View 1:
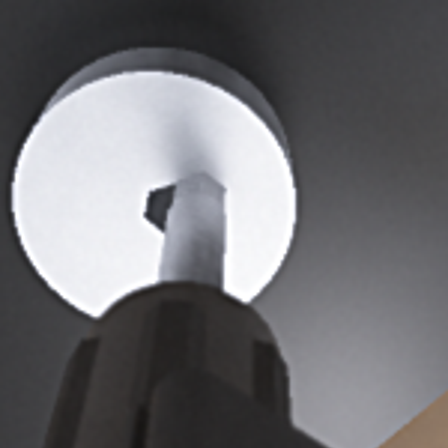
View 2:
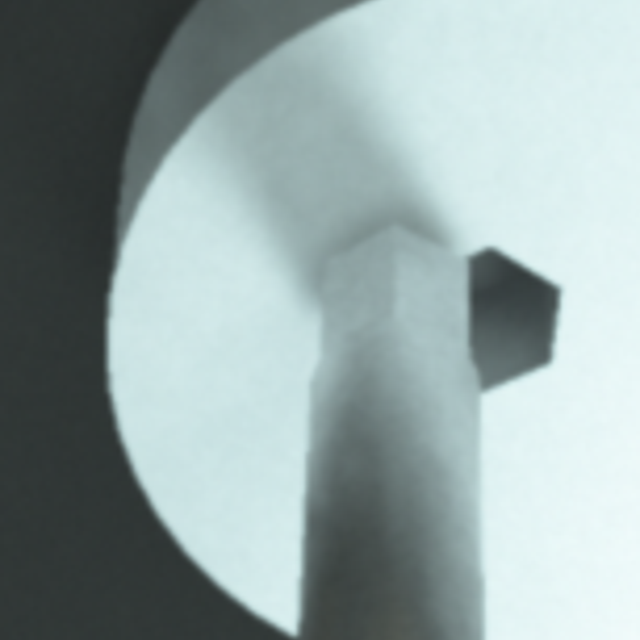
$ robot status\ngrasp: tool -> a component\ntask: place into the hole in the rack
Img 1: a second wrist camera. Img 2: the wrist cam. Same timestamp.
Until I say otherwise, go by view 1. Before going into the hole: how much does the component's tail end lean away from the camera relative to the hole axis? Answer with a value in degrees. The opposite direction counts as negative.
-2

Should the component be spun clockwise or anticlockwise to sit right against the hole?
clockwise

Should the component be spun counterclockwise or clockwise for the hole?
Clockwise

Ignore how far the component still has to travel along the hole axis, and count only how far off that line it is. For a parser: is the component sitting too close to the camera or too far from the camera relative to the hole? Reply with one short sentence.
It is too close to the camera.

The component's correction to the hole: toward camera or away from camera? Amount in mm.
Away from camera, 3.1 mm.
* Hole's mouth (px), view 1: (171, 209)
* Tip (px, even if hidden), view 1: (199, 196)
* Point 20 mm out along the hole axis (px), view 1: (161, 267)
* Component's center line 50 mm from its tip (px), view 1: (182, 359)
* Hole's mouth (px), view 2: (483, 322)
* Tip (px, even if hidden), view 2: (396, 292)
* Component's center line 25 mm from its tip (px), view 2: (392, 565)
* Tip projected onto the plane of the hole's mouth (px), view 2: (396, 290)
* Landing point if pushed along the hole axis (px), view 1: (200, 195)
